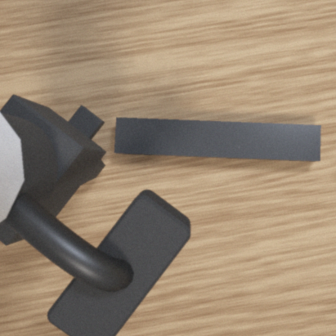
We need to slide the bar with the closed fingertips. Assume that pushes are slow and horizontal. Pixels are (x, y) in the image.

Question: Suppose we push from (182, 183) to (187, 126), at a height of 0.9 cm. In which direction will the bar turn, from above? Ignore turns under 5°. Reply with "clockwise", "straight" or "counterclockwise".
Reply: clockwise
